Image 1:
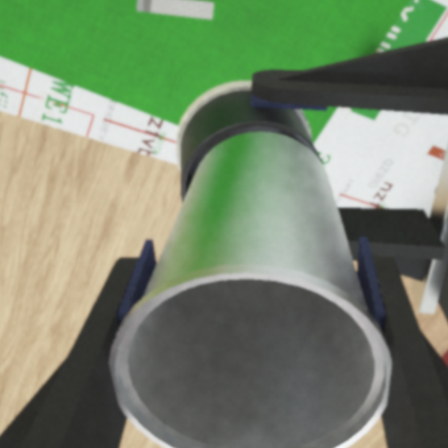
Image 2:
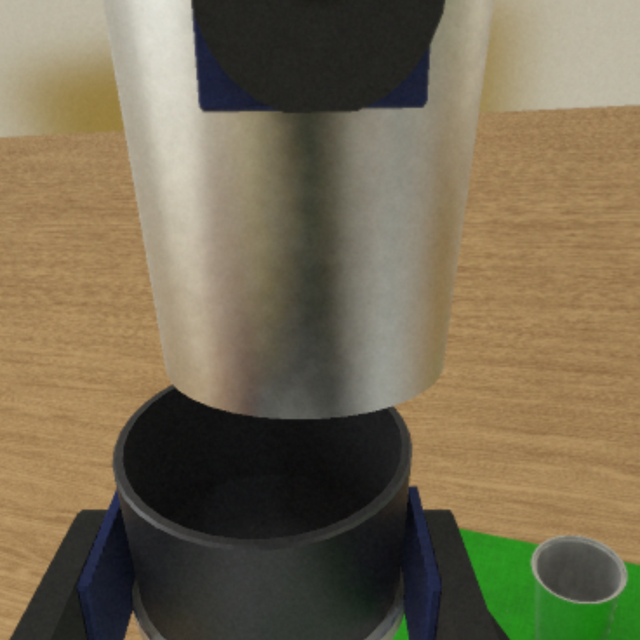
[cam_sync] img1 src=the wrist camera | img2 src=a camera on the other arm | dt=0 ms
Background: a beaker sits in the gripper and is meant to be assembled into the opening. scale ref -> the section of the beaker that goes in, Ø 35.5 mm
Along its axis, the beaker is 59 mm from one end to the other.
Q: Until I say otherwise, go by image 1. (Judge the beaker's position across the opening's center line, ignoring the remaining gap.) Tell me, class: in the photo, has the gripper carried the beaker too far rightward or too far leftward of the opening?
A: It has carried it too far rightward.

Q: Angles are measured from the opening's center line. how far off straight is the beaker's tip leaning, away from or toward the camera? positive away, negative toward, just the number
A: +2°

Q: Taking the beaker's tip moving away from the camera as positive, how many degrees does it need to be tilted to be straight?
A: -2°

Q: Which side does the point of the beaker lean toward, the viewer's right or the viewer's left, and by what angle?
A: The viewer's right, 9°

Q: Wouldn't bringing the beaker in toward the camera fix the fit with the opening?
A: No
